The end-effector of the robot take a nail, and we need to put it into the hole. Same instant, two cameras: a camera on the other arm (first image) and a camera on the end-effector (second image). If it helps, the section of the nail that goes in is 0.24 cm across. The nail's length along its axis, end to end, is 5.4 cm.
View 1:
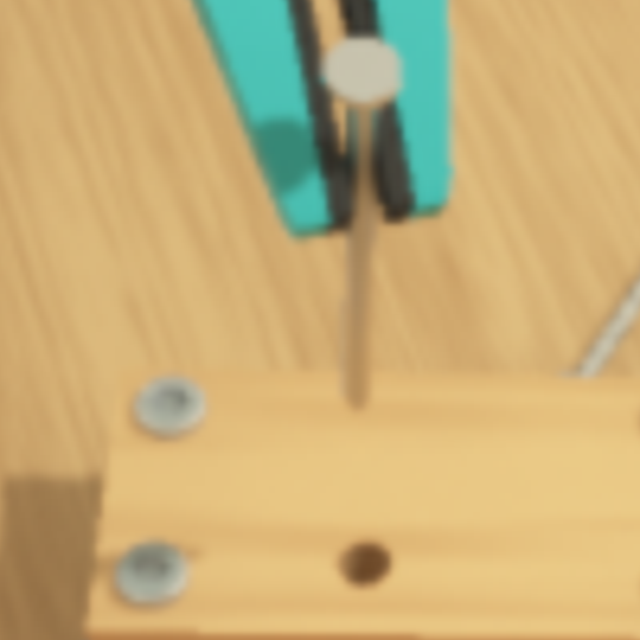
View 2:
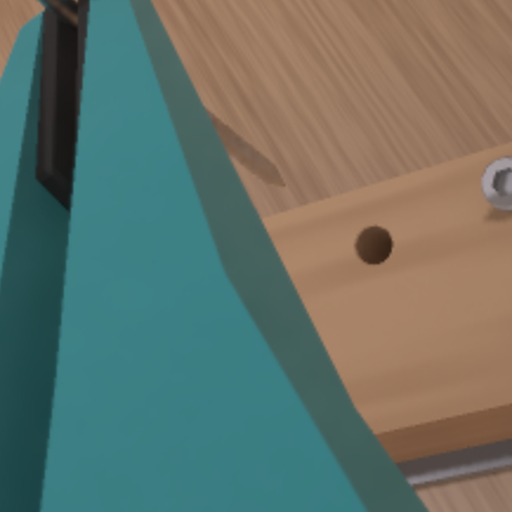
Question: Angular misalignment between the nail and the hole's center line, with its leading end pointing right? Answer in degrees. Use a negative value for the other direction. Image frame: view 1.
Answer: -1

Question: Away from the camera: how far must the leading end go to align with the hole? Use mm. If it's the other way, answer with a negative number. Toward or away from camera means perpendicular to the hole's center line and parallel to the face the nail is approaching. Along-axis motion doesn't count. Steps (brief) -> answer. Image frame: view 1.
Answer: View 1: leading end at [357, 412], hole at [363, 563]
View 2: leading end at [284, 185], hole at [373, 244]
Let g be the gap along the axis, d the offset away from view 1's camera, and s the offset to the right in view 1
s ≈ -0.1 mm
In view 1 it looks 13.0 mm out along the axis: 0.55 g + 0.84 d = 13.0
In view 2 it looks 12.0 mm out along the axis: 0.45 g - 0.66 d + 0.61 s = 12.0
Solving: g = 25.3 mm, d = -1.1 mm
=> +1.1

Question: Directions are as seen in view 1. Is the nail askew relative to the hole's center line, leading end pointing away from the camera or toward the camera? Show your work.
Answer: Leading end at [357, 412]
50 mm back along its center line: [362, 99]
If it were straight, that would be at [342, 4]
The difference has a component of 87.5 px toward the camera
At about 10.14 px/mm, that's 87.5 / 10.14 = 8.6 mm
Its tail end leans asin(8.6 / 50) = 10° that way, so its leading end points away from the camera
=> away
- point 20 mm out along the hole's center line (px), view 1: [359, 439]
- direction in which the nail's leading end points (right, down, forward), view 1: [-0.11, 0.49, 0.87]
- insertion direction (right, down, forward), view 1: [-0.07, 0.63, 0.77]
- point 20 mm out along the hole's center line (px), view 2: [306, 205]
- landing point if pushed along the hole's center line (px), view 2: [371, 237]
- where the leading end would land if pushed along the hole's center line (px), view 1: [363, 572]

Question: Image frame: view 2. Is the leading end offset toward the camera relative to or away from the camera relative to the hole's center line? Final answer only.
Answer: away

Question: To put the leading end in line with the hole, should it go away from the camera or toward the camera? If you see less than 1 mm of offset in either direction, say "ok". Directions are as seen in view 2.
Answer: ok
